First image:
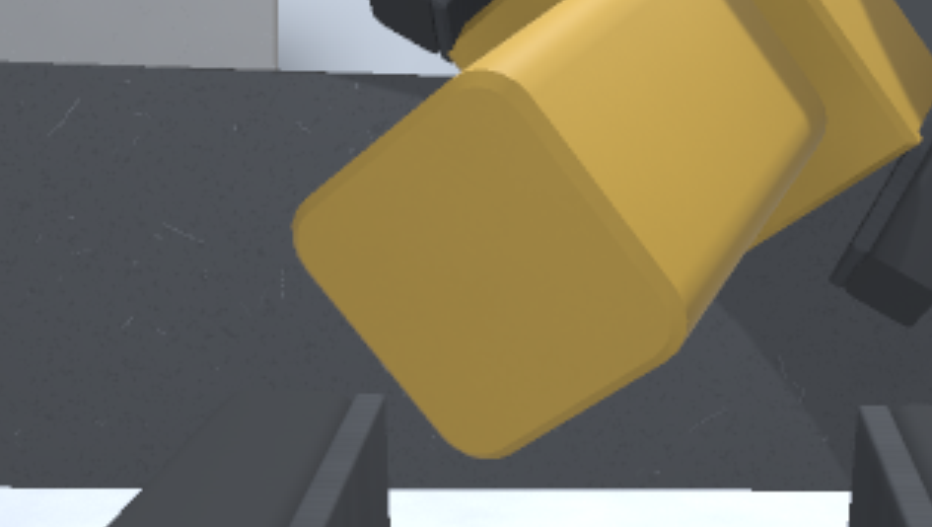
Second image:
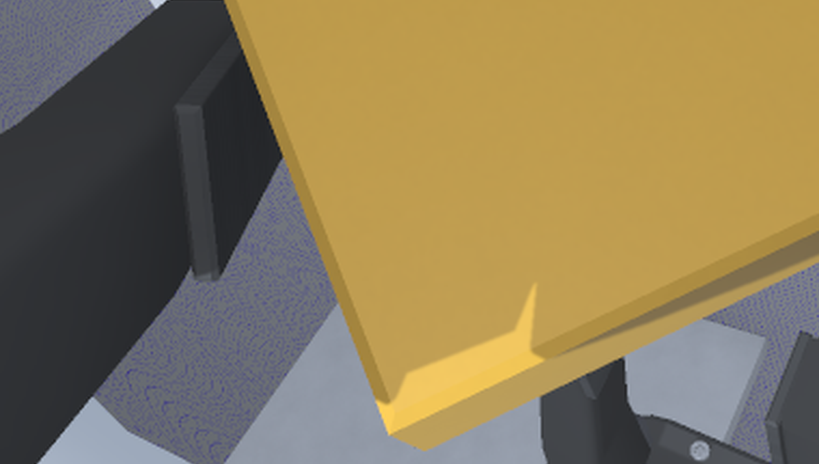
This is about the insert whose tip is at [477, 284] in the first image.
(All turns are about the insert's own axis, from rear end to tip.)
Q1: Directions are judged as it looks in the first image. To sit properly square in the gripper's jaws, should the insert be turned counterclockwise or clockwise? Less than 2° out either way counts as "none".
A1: counterclockwise

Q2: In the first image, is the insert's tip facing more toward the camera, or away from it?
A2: toward

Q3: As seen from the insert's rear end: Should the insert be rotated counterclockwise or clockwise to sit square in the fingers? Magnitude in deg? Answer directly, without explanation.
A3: clockwise, 26°
